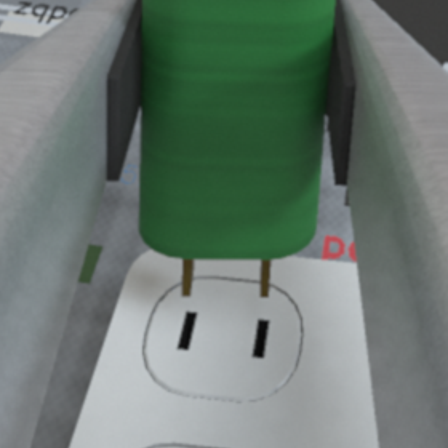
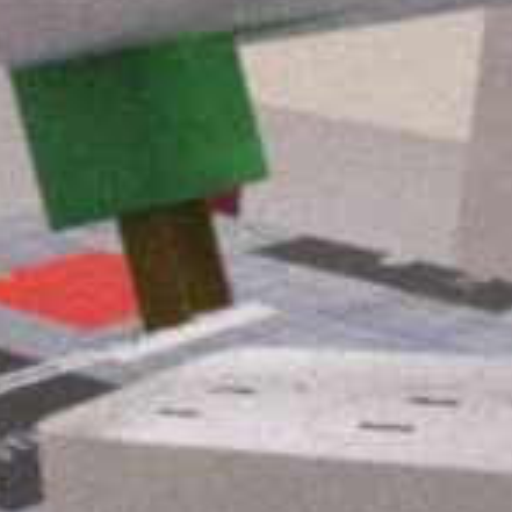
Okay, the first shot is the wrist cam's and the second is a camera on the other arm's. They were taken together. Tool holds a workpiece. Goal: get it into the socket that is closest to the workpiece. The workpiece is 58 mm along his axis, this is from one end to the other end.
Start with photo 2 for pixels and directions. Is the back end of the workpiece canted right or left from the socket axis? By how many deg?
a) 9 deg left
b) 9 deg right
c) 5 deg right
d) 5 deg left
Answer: a
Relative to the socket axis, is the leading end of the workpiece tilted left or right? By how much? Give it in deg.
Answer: 9 deg right
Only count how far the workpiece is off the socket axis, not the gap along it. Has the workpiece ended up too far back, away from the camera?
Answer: Yes
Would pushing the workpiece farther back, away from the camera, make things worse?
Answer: Yes
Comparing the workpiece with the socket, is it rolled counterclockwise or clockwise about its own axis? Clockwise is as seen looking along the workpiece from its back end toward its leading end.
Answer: counterclockwise
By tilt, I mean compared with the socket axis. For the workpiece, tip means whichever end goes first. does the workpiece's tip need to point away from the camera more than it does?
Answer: yes
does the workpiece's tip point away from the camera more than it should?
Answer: no
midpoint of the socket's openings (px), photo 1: (224,334)
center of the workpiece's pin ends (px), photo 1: (226,284)
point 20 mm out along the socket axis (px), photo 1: (224,253)
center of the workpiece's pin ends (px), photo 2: (191,319)
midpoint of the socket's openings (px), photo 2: (207,401)
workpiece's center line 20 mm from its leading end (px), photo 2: (152,169)
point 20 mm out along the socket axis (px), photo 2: (194,248)
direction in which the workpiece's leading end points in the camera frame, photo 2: [0.25, 0.97, 0.04]
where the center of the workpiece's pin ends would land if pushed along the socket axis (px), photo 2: (198,400)
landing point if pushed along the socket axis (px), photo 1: (225,326)
